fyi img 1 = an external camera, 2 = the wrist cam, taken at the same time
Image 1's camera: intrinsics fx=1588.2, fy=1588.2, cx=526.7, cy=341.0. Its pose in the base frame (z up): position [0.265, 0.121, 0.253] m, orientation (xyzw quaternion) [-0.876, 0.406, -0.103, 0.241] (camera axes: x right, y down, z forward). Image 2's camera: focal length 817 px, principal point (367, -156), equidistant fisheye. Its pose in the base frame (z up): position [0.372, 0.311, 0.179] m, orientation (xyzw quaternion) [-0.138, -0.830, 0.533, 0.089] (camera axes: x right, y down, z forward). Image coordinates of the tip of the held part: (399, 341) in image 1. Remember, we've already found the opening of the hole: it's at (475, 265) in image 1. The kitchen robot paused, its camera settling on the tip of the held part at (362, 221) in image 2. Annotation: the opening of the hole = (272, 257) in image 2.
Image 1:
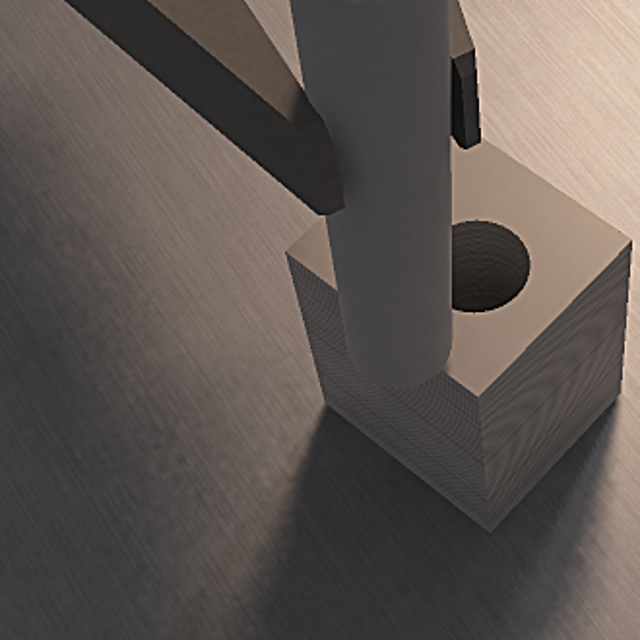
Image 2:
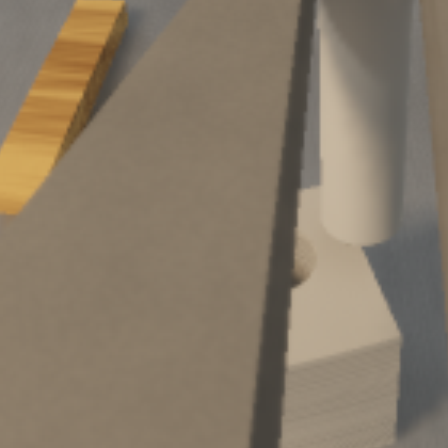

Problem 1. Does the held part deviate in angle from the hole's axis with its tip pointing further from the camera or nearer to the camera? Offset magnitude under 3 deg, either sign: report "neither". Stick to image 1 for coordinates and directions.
further

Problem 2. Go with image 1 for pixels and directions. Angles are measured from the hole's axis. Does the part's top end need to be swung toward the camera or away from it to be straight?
The top end needs to be swung away from the camera.

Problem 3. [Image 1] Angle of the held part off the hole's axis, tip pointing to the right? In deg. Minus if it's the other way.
-2

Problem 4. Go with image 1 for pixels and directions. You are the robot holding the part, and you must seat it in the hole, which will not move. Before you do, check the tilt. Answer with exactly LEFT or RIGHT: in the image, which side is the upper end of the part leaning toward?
RIGHT

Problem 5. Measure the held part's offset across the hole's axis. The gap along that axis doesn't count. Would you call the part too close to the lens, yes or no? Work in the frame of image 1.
Yes

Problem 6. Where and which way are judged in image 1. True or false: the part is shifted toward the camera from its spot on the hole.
True

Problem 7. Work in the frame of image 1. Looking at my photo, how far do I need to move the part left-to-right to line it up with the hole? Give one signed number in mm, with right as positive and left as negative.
+12.6 mm

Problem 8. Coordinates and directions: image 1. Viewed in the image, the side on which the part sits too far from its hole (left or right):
Left
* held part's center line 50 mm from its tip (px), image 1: (385, 176)
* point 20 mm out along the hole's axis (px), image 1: (469, 188)
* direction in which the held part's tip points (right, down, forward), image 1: [-0.04, 0.39, 0.92]
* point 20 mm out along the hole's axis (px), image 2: (263, 190)
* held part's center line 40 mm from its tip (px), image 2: (365, 48)
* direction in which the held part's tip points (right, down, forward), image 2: [-0.02, 0.96, 0.29]
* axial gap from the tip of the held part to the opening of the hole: 2.7 mm
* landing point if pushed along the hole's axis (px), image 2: (362, 229)
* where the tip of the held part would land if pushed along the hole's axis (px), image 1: (401, 351)
